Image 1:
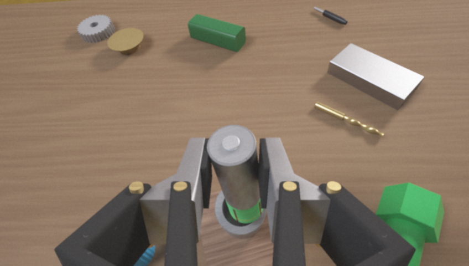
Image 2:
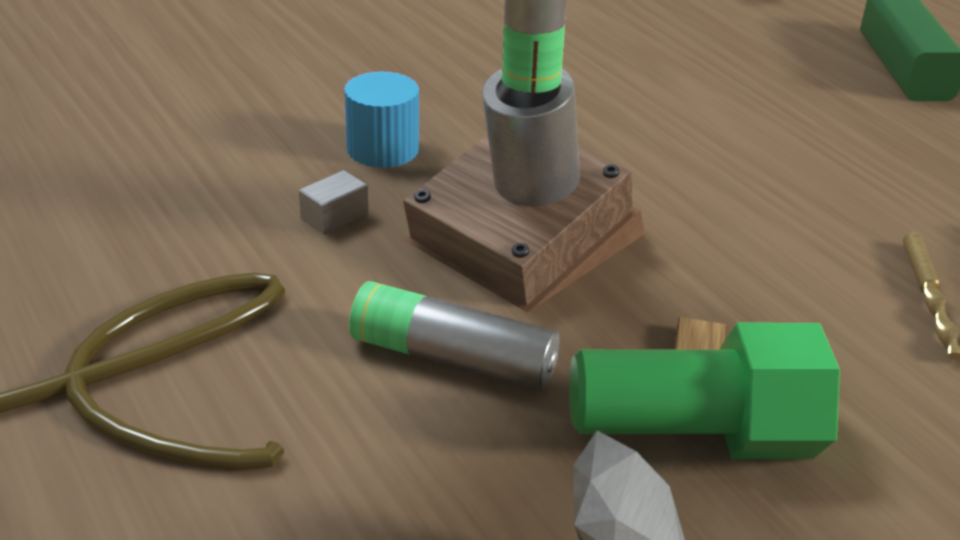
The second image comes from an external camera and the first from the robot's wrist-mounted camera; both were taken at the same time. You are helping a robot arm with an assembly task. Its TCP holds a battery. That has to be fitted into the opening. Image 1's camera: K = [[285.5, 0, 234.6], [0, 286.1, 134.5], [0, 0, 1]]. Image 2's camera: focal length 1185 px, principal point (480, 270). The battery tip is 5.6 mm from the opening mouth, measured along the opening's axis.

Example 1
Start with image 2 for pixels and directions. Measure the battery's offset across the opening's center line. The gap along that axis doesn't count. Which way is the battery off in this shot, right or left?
It's off to the right.
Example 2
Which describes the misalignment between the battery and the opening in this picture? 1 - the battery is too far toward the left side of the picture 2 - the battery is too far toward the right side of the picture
2
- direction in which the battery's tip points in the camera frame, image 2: [-0.03, 0.83, 0.56]
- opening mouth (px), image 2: (528, 88)
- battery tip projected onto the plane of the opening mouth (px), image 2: (532, 93)
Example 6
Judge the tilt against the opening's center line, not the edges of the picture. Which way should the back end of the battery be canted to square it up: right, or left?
It should be canted left.
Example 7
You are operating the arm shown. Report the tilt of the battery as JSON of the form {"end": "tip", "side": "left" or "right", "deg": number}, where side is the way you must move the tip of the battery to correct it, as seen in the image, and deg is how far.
{"end": "tip", "side": "right", "deg": 8}
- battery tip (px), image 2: (531, 80)
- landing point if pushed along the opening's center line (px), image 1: (246, 208)
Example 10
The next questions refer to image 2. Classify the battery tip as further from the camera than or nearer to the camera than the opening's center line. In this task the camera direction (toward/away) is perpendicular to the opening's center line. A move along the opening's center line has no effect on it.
nearer
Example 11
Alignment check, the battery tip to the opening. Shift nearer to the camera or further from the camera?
further
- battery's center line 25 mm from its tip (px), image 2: (534, 13)
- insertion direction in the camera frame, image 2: [0.11, 0.70, 0.71]
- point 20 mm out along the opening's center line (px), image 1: (240, 201)
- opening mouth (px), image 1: (240, 207)
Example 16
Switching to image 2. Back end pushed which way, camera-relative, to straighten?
Toward the camera.
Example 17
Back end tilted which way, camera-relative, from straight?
Away from the camera.
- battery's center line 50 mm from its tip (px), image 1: (236, 167)
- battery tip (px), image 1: (246, 206)
